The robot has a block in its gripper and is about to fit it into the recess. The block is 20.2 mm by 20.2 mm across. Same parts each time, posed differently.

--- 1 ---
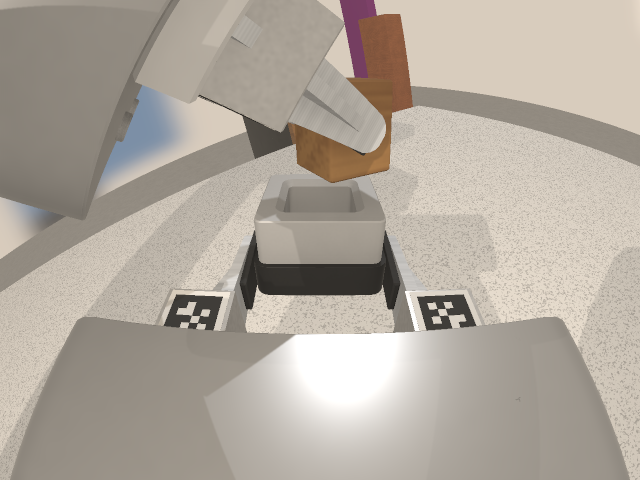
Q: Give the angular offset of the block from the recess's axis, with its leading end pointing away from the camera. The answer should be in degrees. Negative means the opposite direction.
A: -1
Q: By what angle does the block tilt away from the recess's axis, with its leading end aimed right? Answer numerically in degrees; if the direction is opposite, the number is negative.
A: 2
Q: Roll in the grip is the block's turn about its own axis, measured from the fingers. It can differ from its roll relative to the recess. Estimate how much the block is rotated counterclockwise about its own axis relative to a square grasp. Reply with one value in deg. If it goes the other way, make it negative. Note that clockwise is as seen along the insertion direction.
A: 0
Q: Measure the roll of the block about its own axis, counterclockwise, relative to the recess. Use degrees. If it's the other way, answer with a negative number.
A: 30
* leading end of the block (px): [342, 167]
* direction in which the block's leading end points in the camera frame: [0.03, 0.85, 0.53]

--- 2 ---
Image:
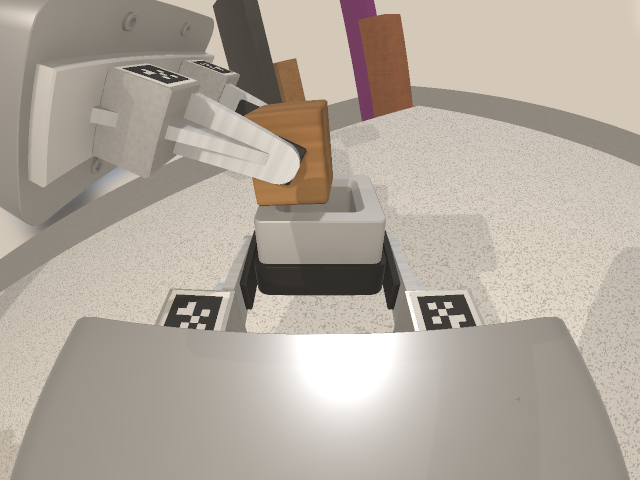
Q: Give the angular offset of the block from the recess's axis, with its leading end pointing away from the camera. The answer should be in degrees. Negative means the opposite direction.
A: 0
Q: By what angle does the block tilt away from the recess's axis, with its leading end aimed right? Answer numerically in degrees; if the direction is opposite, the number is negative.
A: 5
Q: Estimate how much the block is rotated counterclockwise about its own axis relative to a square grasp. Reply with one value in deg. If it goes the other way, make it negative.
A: -7
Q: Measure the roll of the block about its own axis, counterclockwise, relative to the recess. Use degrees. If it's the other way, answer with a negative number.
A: -7
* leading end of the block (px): [297, 190]
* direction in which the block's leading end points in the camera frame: [0.09, 0.84, 0.54]
